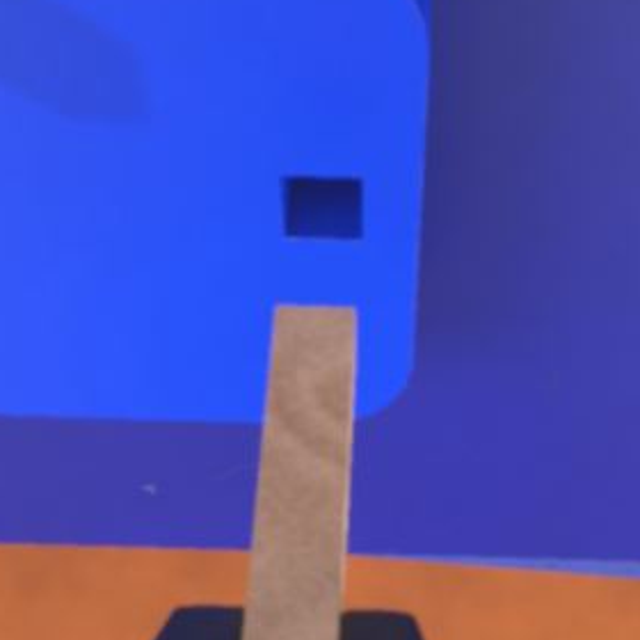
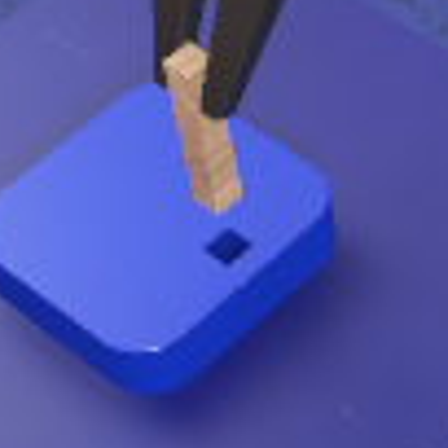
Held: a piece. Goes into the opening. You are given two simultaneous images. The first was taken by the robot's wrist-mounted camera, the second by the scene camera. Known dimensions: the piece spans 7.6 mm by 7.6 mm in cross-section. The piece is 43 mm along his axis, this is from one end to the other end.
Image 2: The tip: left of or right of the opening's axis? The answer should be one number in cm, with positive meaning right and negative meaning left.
0.0
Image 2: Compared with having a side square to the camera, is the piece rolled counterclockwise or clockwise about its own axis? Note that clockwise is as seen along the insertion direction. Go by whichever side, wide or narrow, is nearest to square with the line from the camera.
Counterclockwise
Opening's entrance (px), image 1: (321, 209)
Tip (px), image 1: (316, 333)
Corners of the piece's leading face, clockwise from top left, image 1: (275, 305), (355, 307), (355, 361), (280, 358)
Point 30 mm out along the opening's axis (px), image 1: (306, 440)
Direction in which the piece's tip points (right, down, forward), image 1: [0.03, -0.88, 0.48]
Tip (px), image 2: (218, 197)
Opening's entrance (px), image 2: (228, 246)
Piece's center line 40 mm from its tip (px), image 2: (190, 71)
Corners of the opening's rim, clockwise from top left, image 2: (202, 248), (228, 226), (253, 244), (227, 266)
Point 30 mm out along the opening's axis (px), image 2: (208, 157)
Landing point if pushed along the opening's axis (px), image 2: (228, 247)
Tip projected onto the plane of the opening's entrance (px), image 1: (324, 209)
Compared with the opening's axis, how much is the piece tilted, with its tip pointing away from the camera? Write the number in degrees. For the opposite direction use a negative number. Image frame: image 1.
0
